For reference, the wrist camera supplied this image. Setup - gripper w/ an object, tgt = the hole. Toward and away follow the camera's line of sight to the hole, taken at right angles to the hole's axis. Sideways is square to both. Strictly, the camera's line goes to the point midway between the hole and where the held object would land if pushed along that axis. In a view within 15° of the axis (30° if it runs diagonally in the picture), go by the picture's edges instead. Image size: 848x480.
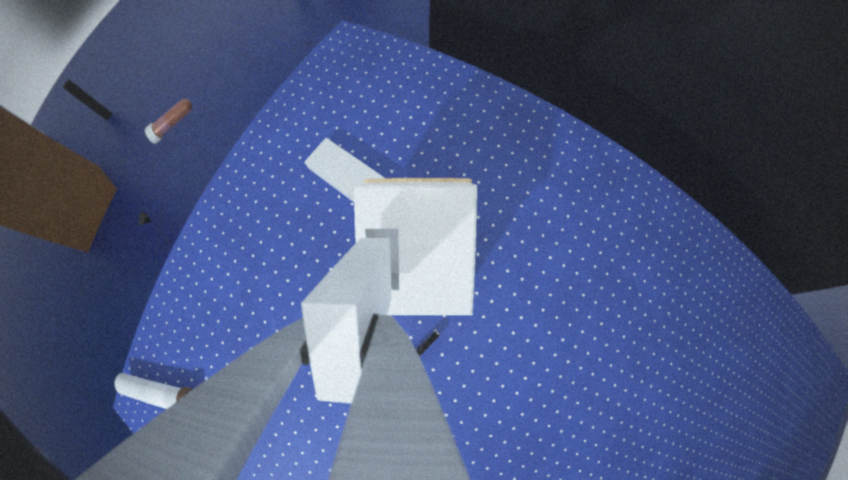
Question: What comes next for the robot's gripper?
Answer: It's lined up and straight, so guide it straight in.
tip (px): [376, 268]
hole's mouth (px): [382, 260]
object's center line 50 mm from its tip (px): [357, 307]
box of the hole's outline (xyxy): [365, 228, 399, 290]
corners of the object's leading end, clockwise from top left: [360, 237], [389, 237], [391, 298], [363, 297]
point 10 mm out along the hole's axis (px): [380, 265]
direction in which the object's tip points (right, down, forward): [0.00, -0.21, 0.98]
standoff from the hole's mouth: 14.4 mm
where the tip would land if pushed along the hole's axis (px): [380, 261]
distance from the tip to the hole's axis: 1.5 mm
